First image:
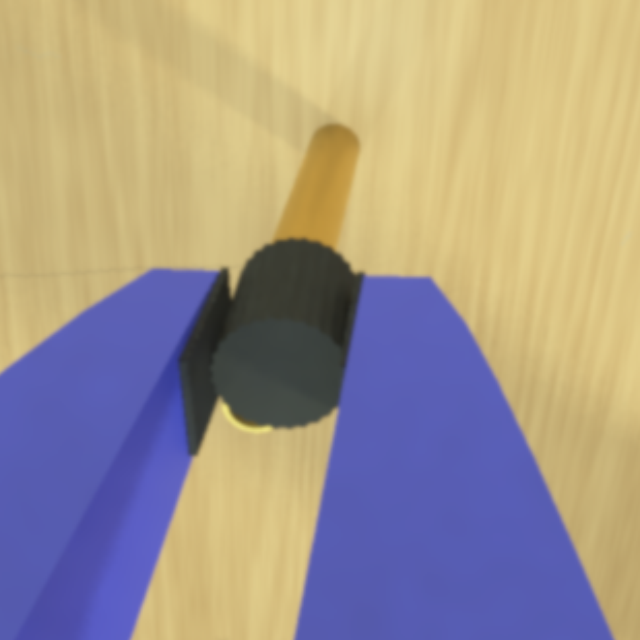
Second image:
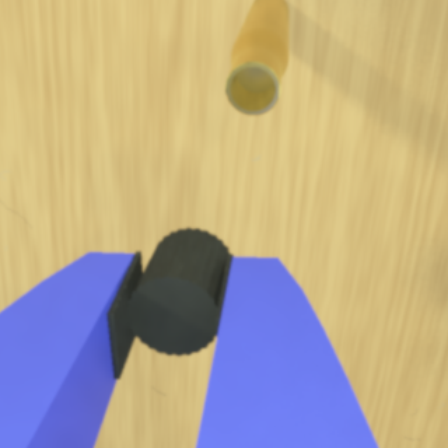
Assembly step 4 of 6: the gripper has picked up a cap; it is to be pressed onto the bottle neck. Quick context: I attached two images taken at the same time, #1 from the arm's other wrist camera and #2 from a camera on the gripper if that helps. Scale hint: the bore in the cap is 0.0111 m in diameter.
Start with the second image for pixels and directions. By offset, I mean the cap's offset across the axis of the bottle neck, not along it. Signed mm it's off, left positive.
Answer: 2.5 mm
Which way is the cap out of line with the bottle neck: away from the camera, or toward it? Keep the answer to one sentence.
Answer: It is out of line away from the camera.
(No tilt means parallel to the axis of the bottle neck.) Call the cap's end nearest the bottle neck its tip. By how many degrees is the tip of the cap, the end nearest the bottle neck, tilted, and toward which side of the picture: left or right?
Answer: 3° to the right
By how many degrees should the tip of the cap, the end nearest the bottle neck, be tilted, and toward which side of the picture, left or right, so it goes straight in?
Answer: 3° to the left
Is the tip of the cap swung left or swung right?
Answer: It's swung right.
